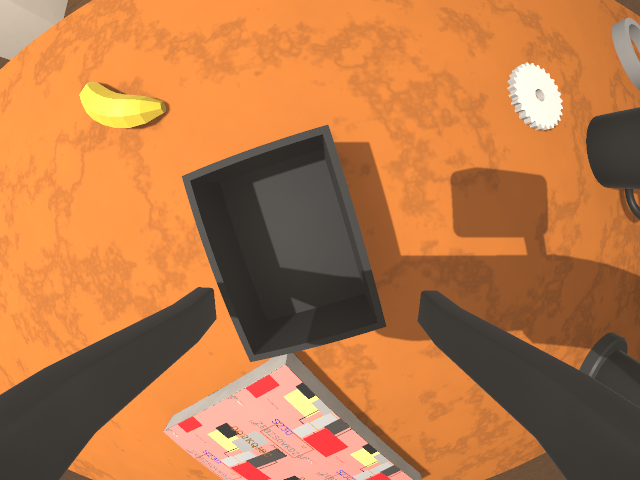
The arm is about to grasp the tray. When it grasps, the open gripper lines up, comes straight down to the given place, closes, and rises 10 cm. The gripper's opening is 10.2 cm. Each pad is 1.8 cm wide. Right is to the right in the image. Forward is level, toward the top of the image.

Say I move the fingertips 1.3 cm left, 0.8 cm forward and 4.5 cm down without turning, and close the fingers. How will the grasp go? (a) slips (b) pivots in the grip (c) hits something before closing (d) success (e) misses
d

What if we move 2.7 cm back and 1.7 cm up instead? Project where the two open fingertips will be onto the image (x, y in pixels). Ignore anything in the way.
[211, 369] and [423, 371]

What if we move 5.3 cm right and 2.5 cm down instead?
[321, 290] and [483, 287]

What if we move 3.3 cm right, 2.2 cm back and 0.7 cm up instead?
[281, 353] and [475, 345]

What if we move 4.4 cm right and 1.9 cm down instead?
[303, 293] and [475, 291]

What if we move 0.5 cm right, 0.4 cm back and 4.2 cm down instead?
[245, 286] and [406, 288]

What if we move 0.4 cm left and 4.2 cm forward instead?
[201, 221] and [417, 224]

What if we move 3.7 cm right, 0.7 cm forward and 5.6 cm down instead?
[296, 264] and [443, 265]

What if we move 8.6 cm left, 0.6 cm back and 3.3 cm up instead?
[56, 322] and [227, 353]
